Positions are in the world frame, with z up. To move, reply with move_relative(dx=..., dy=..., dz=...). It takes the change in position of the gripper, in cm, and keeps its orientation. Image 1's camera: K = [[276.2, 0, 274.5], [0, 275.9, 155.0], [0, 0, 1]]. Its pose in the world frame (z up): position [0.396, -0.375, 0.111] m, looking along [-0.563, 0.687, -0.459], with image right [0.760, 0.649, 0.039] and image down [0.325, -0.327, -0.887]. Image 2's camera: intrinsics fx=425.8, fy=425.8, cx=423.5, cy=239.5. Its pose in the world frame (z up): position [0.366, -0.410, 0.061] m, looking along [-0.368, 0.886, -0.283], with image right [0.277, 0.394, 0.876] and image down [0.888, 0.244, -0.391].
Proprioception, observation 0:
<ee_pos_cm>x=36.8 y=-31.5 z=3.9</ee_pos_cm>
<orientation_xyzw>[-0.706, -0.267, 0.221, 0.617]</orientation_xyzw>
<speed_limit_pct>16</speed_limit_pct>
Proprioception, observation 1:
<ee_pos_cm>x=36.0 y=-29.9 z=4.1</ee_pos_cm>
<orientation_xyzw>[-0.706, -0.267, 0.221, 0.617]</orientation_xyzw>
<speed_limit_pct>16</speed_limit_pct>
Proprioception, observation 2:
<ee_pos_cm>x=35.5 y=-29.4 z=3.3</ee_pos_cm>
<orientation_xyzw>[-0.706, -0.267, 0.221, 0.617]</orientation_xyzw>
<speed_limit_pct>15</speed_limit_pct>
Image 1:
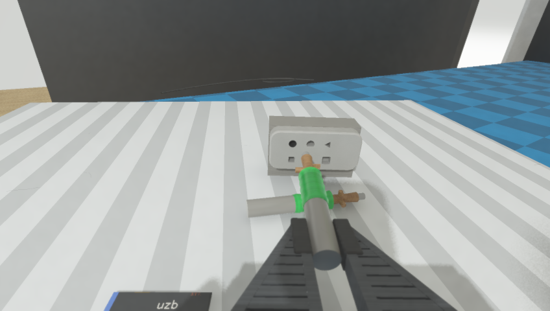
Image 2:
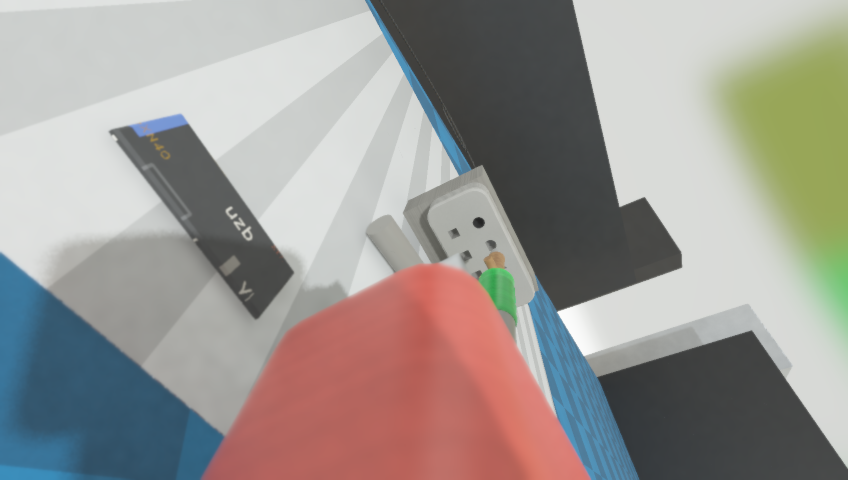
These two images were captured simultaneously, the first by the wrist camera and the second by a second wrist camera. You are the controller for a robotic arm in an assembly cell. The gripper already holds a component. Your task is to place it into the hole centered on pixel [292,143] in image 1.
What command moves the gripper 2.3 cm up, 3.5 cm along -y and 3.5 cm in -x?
move_relative(dx=-3.5, dy=-3.5, dz=2.3)
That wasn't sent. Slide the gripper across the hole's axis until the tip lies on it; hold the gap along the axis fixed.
move_relative(dx=-0.4, dy=-0.4, dz=-0.5)
